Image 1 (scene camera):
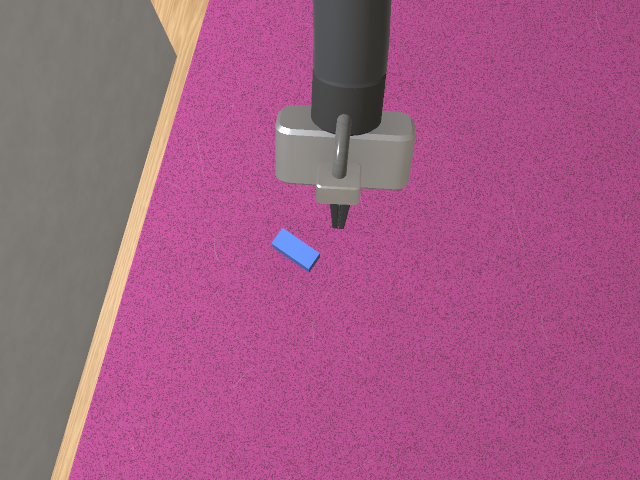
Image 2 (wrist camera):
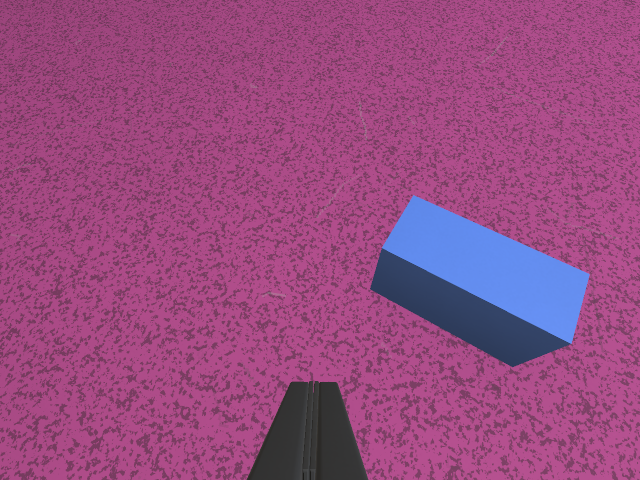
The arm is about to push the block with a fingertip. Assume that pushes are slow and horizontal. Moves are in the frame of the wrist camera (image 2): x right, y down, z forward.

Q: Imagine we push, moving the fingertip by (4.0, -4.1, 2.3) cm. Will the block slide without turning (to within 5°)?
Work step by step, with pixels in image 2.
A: The push goes from (314, 400) to (434, 247).
In image 2, it goes mostly up.
The center of mass is at (463, 282). Projected to the push's height, it's at (456, 290).
The push's line passes left of the center of mass.
Pushing up, left of the center of mass, turns it clockwise.
Answer: No

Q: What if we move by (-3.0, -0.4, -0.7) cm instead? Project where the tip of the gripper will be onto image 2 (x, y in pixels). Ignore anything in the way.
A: (193, 396)

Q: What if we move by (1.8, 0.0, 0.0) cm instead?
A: (381, 400)
